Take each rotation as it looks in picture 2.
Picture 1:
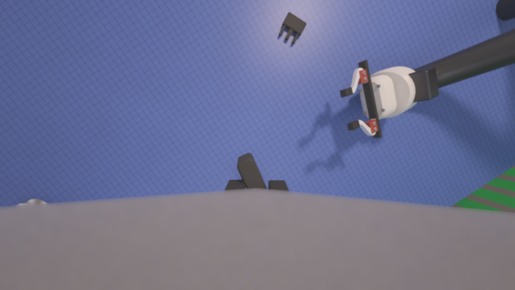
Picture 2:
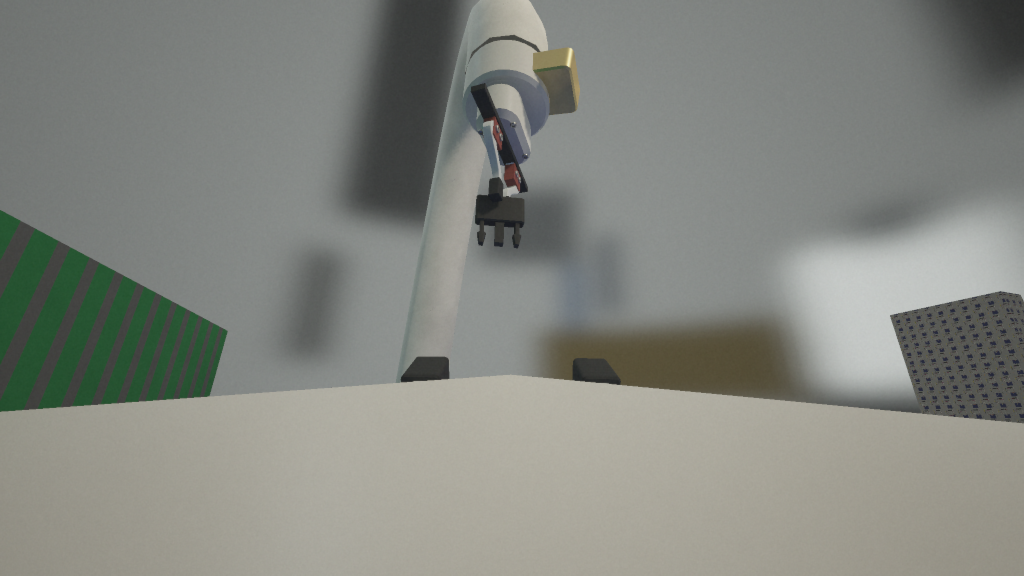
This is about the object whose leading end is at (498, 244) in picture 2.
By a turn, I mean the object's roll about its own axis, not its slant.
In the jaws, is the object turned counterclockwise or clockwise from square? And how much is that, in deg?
24° clockwise

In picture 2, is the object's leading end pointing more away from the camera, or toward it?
Toward
